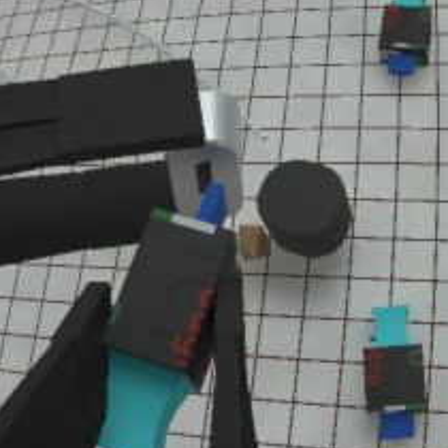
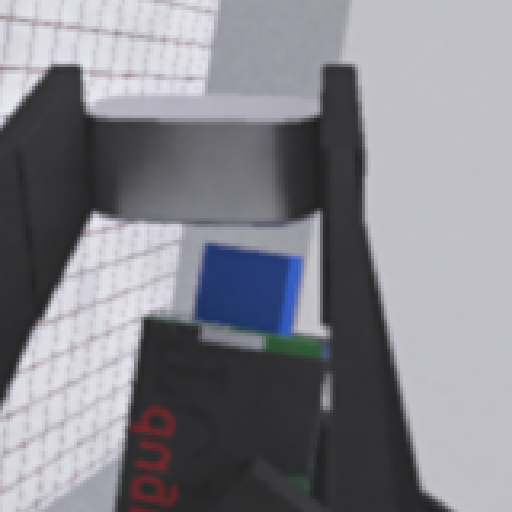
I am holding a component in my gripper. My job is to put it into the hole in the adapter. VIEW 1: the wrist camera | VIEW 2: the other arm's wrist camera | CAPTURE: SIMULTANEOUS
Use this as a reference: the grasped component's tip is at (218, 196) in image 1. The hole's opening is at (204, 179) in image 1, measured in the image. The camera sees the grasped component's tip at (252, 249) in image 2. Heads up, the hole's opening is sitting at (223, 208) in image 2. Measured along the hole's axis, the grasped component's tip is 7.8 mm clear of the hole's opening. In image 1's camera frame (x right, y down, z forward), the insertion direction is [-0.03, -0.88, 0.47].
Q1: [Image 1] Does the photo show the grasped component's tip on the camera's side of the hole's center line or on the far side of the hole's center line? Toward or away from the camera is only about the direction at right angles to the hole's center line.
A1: camera's side

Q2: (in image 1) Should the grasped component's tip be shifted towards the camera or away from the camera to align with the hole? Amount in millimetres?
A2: away, 4 mm

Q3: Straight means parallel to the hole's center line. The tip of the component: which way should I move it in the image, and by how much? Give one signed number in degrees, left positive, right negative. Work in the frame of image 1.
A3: 20°

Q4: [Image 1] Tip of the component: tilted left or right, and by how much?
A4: Right by 20°

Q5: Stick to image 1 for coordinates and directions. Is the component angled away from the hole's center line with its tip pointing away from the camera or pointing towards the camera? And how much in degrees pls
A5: towards, 9 degrees
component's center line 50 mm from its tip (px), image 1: (144, 394)
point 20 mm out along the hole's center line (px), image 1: (204, 250)
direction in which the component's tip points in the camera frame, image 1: [0.32, -0.89, 0.32]
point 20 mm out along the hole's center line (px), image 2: (226, 327)
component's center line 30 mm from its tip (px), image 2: (225, 433)
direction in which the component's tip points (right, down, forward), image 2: [0.15, -0.97, 0.19]
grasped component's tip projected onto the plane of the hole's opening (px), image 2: (252, 202)
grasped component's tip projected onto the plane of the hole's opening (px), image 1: (218, 169)
